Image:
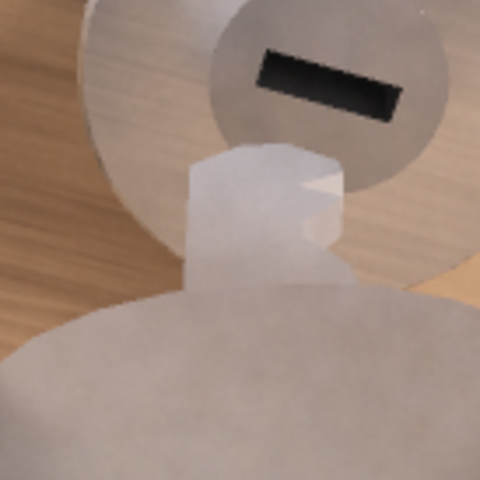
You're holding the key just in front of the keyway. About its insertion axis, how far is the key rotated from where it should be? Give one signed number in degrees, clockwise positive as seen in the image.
-18°
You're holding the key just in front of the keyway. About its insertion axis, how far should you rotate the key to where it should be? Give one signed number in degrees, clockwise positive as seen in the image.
+18°
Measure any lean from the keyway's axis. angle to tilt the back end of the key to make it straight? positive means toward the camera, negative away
-5°
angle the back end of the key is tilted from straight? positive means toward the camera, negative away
+5°
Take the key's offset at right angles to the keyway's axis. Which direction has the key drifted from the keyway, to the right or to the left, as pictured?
It has drifted to the left.
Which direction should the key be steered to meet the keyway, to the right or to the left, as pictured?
It should be steered to the right.
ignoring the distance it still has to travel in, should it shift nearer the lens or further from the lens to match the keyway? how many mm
nearer the lens, 1.7 mm
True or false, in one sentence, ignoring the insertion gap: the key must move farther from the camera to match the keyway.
False, it must not move farther from the camera.
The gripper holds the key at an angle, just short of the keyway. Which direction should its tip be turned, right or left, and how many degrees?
Right, 2 degrees
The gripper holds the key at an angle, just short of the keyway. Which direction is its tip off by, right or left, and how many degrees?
Left, 2 degrees
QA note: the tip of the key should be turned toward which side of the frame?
Right
